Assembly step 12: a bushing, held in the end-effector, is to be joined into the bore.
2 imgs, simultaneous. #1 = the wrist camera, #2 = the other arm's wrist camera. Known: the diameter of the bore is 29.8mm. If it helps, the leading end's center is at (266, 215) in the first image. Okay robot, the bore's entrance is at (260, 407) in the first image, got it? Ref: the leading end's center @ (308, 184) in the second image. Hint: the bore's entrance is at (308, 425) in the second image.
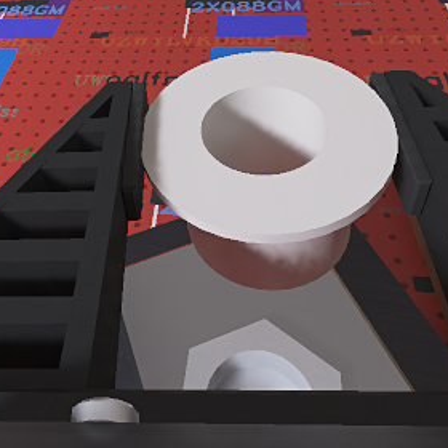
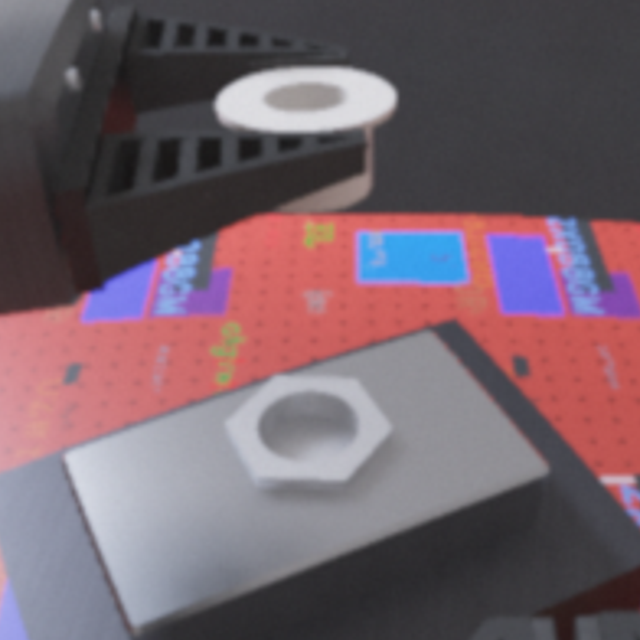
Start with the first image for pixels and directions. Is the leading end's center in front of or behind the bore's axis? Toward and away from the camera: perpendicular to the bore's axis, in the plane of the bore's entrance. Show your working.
The first image: leading end at (266, 215), bore at (260, 407)
The second image: leading end at (308, 184), bore at (308, 425)
Let g be the gap along the axis, d the offset away from the first image's camera, and s the offset to the right in the first image
s ≈ 0.3 mm
In the first image it looks 29.6 mm out along the axis: 0.34 g + 0.94 d = 29.6
In the second image it looks 56.8 mm out along the axis: 0.72 g - 0.07 d - 0.69 s = 56.8
Solving: g = 79.4 mm, d = 2.8 mm
=> Behind

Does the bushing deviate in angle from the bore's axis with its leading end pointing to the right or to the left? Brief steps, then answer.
Leading end at (266, 215)
20 mm back along its center line: (263, 138)
If it were straight, that would be at (268, 137)
The difference has a component of 5.5 px to the left
At about 6.44 px/mm, that's 5.5 / 6.44 = 0.9 mm
Its top leans asin(0.9 / 20) = 3° that way, so its leading end points to the right
=> Right
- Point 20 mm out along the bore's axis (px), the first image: (261, 374)
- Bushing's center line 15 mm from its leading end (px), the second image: (306, 126)
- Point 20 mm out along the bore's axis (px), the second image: (305, 372)
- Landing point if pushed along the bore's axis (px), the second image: (317, 425)
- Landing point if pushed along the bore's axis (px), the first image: (261, 396)
